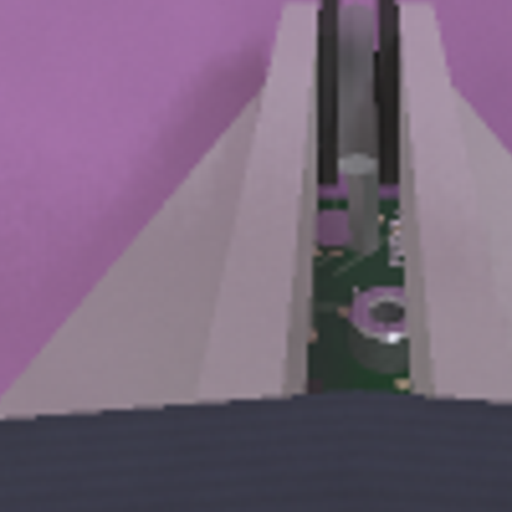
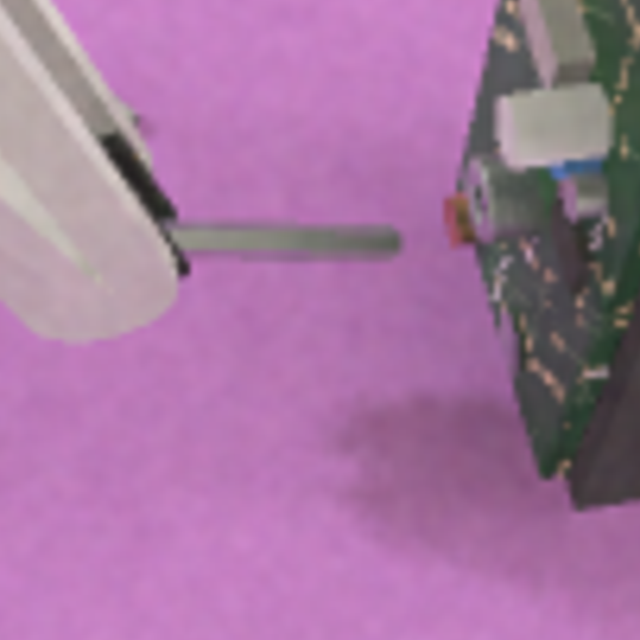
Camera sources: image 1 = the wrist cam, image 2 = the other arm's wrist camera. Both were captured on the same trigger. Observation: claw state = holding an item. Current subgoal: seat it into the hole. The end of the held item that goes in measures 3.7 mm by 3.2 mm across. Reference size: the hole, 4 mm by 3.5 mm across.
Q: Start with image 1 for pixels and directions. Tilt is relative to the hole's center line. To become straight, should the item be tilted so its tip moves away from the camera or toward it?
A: It should be tilted so its tip moves toward the camera.
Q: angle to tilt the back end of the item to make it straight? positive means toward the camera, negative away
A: -20.7°
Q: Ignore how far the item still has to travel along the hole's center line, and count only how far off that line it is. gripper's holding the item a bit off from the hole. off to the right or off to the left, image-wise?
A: to the left
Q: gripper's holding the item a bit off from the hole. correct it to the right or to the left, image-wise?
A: to the right
